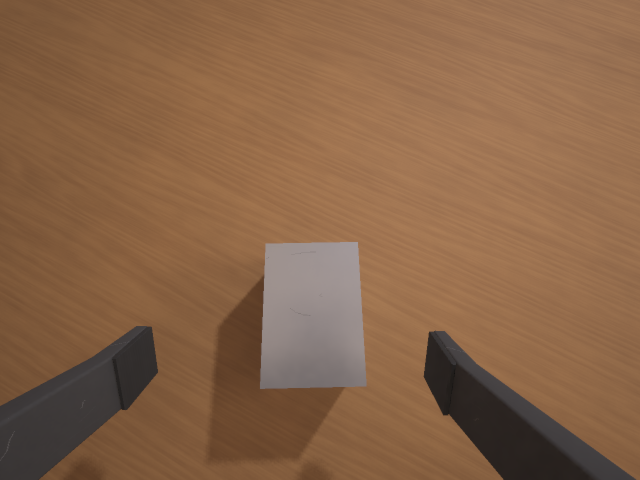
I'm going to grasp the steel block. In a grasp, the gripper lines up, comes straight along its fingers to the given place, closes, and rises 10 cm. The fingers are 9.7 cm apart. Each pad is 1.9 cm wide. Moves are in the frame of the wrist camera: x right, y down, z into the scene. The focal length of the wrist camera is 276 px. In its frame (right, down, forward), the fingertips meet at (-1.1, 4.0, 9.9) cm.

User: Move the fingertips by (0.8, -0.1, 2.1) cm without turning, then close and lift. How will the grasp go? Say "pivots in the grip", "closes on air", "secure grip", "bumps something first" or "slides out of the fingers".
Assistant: secure grip

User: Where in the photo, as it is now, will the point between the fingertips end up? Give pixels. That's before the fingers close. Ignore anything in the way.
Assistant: (313, 330)

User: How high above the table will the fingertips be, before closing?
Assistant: 3.2 cm
